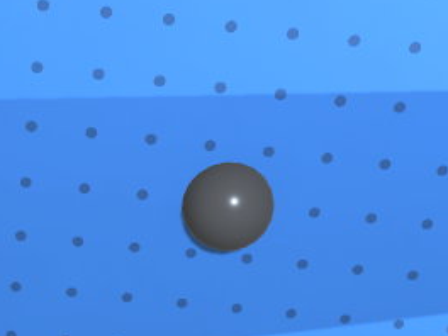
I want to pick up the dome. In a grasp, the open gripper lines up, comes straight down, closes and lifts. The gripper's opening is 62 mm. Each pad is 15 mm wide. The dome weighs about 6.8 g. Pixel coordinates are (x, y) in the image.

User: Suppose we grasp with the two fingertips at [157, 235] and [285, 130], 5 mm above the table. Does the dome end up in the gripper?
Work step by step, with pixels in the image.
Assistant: Way in: clear.
The fingers overlap it by 13 mm from their tips.
Width at the pads: 32 mm
Once gripped, the pads press on it about 25° from head-on.
Weight: about 6.8 g
Center of mass: [230, 211], 10 mm horizontally from the middle of where it's gripped
The pads can hold that.
Answer: Yes
